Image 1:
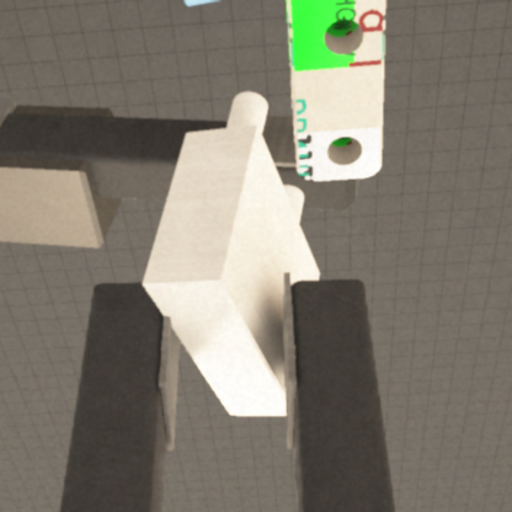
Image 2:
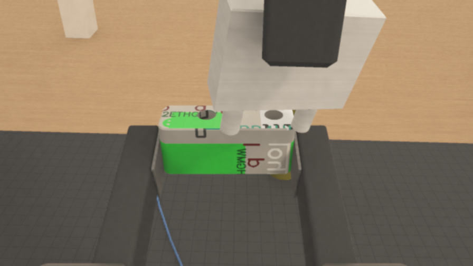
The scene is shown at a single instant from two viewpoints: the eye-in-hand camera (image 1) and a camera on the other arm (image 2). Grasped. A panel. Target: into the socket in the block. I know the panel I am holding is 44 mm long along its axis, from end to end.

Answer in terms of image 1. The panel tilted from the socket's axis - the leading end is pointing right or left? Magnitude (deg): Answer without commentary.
12 degrees right

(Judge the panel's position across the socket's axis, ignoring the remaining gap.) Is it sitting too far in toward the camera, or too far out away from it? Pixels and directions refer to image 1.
Too far out away from it

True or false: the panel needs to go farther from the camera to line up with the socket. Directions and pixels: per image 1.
False

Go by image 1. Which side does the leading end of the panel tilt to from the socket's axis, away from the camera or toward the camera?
Toward

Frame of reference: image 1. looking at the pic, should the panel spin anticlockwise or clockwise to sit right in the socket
clockwise

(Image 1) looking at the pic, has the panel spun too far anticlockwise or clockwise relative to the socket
anticlockwise

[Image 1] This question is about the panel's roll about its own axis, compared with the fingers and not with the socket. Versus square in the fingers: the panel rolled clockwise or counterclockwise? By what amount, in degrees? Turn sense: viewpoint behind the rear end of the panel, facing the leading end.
18 degrees counterclockwise

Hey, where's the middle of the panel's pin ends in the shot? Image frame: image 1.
(270, 150)

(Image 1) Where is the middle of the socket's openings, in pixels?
(344, 97)

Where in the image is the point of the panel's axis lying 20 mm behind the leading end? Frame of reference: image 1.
(252, 236)

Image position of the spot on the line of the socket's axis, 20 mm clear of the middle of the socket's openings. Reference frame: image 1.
(354, 166)

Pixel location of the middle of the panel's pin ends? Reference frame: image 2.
(265, 128)

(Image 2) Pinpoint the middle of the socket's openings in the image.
(240, 114)

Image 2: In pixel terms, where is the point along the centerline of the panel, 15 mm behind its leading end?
(276, 92)

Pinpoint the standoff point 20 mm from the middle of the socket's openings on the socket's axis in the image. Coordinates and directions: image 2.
(240, 61)

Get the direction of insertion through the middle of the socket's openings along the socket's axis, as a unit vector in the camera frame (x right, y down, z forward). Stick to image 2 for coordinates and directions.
[0.00, 0.82, 0.57]

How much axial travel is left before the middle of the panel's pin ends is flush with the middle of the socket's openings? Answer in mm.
3.3 mm

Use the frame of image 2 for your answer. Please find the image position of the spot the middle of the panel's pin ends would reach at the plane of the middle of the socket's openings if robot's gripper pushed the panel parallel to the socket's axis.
(264, 137)

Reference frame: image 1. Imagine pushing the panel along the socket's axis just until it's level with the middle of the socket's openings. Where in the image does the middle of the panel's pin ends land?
(270, 139)
